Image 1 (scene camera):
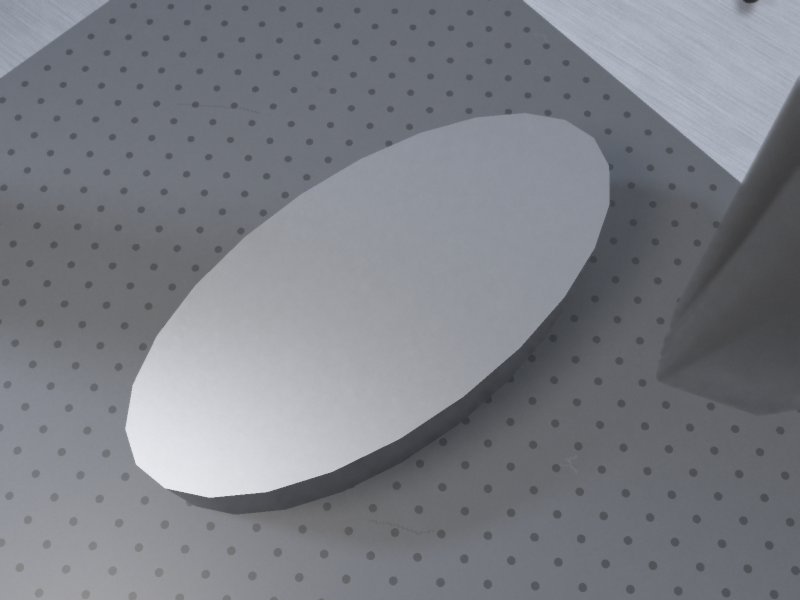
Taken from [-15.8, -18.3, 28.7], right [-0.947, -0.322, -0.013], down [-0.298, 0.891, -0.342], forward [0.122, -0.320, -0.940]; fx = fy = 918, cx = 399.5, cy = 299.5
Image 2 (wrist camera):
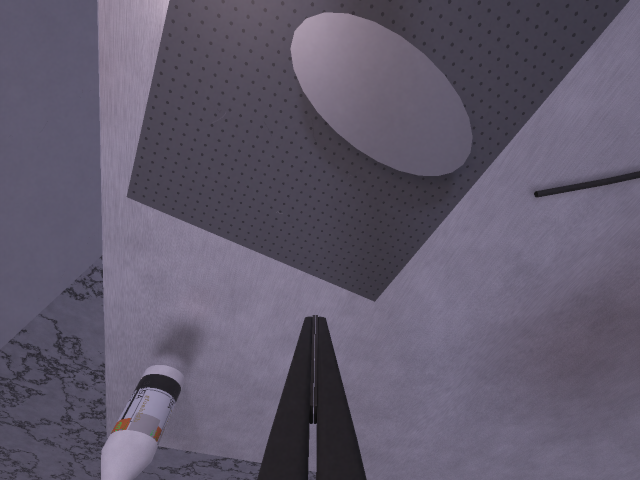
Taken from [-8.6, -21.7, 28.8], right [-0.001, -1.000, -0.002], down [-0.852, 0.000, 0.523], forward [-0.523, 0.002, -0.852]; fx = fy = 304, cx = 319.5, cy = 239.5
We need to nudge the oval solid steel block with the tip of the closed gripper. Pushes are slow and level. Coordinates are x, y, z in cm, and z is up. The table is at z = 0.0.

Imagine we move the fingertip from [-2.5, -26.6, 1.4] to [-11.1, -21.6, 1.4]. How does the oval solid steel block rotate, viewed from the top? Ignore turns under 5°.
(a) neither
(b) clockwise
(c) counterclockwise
c
